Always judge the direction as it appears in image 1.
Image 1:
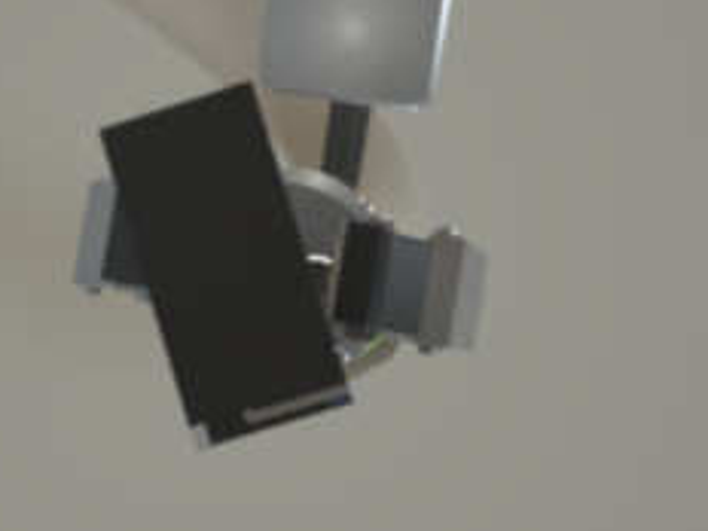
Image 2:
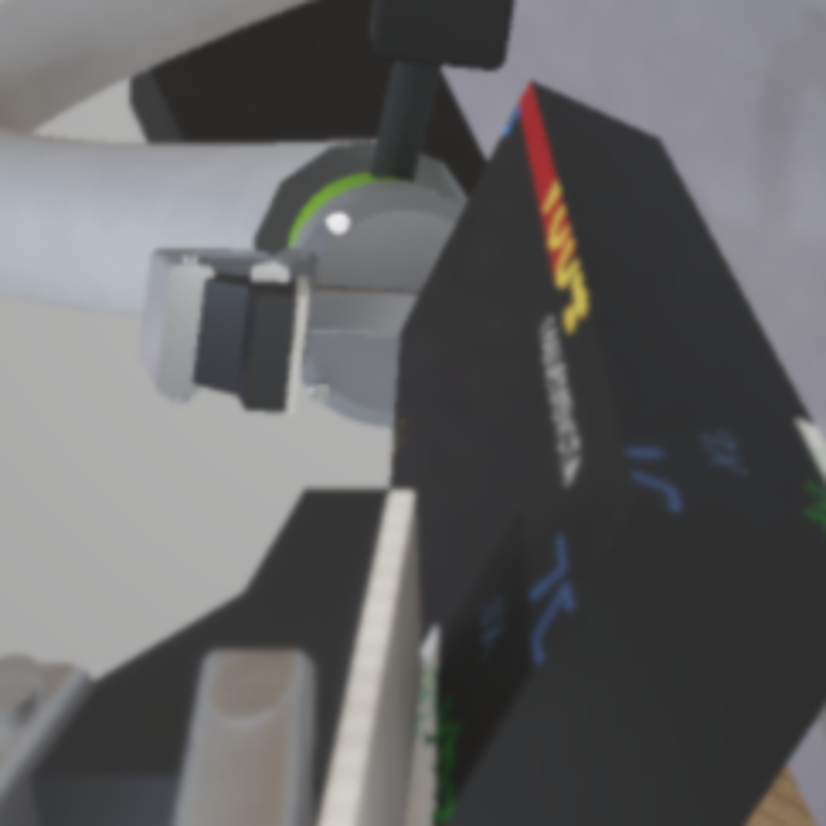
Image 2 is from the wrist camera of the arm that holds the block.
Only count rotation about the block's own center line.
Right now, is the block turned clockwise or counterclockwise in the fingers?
counterclockwise
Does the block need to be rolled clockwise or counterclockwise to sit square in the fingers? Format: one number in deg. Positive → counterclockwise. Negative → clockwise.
-27
